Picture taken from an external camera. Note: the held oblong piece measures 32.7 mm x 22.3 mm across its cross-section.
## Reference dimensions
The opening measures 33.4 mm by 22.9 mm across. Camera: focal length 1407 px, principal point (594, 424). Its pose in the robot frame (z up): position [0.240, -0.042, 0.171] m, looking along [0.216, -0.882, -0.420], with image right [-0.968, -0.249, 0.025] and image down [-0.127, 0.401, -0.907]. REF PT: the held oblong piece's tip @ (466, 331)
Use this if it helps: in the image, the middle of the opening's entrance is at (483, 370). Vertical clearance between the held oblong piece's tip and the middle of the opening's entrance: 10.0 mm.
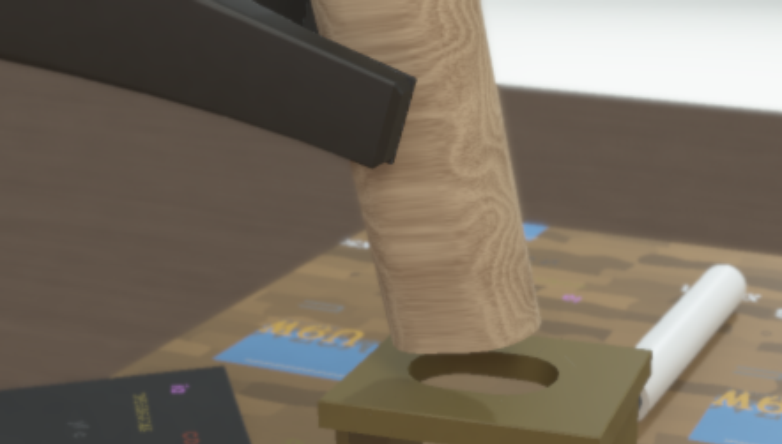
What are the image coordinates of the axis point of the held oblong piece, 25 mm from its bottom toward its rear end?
(442, 219)
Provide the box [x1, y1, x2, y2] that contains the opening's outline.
[408, 348, 558, 394]
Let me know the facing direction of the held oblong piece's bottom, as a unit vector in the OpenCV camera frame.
[0.16, 0.89, 0.43]
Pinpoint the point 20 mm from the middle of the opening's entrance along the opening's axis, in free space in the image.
(482, 283)
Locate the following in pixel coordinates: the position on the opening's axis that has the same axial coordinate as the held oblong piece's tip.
(482, 327)
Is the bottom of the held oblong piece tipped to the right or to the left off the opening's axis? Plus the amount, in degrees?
10 degrees right
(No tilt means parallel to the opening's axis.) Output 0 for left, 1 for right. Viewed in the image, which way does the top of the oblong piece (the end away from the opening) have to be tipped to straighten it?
1
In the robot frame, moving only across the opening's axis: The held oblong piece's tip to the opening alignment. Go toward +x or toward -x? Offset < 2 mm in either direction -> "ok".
-x
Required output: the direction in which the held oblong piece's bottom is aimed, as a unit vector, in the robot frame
[-0.17, -0.07, -0.98]
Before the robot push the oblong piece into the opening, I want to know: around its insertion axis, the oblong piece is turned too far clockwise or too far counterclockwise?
Too far clockwise
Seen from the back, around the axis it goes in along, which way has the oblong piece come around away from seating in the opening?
Clockwise
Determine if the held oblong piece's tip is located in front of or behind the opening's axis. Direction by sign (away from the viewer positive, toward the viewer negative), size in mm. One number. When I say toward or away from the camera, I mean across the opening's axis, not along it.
-2
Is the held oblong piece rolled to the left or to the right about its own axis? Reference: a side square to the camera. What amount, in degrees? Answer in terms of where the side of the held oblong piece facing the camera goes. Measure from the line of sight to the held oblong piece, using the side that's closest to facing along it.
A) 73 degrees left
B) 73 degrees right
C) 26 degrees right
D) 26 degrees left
D
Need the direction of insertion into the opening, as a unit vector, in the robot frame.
[0.00, 0.00, -1.00]
